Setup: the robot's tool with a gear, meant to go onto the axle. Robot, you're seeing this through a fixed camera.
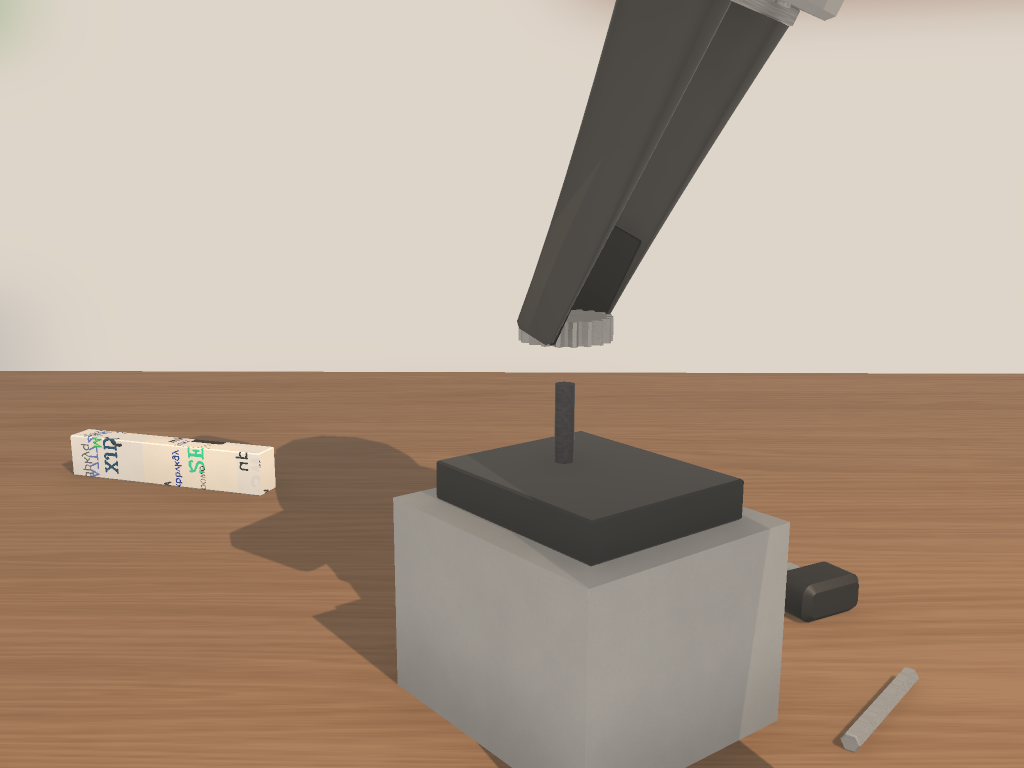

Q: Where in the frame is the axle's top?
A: [565, 383]
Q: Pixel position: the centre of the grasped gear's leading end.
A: [565, 339]
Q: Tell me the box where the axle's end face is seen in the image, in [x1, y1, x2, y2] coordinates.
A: [555, 381, 575, 385]
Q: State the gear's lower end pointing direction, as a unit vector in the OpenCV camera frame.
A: [0.00, 0.98, 0.22]
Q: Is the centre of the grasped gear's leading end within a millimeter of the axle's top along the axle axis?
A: No
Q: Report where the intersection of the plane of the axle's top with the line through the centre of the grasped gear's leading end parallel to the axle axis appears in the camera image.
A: [565, 383]
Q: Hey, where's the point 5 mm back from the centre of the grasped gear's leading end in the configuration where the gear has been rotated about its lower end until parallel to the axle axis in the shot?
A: [565, 325]
